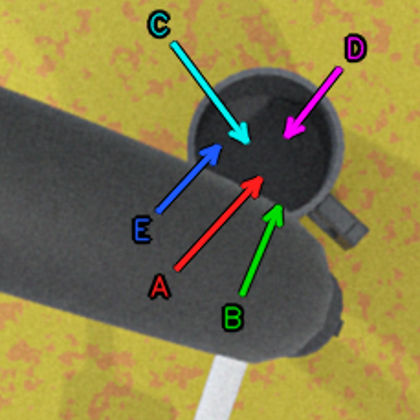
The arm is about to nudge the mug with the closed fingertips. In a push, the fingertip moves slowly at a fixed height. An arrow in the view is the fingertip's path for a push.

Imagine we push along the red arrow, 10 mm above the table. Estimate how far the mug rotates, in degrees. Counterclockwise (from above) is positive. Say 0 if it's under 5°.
0
